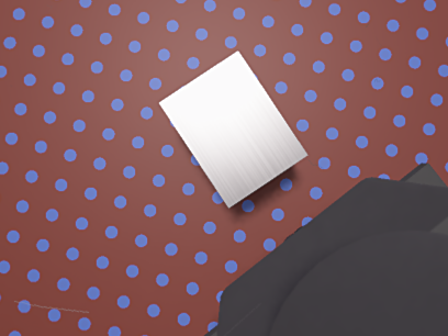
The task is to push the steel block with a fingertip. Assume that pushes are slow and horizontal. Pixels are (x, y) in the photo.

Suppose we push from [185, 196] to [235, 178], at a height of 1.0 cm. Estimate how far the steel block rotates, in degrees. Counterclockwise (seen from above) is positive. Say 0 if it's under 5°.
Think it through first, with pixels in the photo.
In the photo, it goes mostly right.
The center of mass is at [233, 132].
The push's line passes below the center of mass.
Pushing right, below the center of mass, turns it counterclockwise.
Answer: 28
